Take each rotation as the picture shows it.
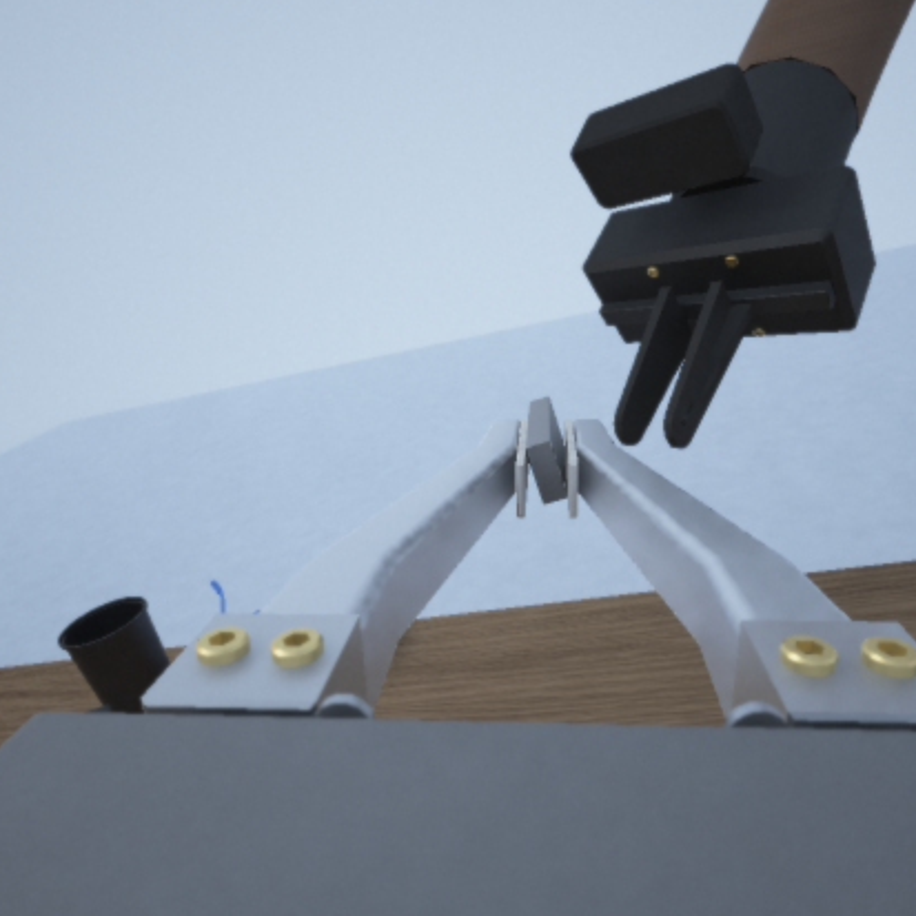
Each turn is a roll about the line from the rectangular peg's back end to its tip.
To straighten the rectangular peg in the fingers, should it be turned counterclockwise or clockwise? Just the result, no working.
clockwise
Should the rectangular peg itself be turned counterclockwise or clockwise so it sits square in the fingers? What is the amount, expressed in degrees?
clockwise, 17°
